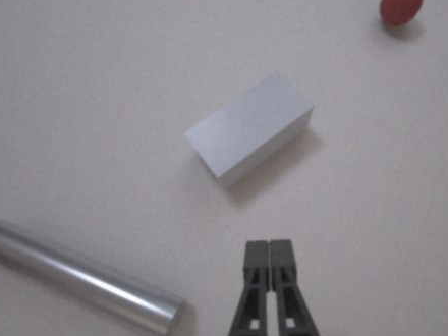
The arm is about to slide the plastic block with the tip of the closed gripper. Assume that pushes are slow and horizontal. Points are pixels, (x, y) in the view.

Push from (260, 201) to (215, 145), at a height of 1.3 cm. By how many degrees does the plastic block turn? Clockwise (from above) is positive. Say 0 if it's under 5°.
35
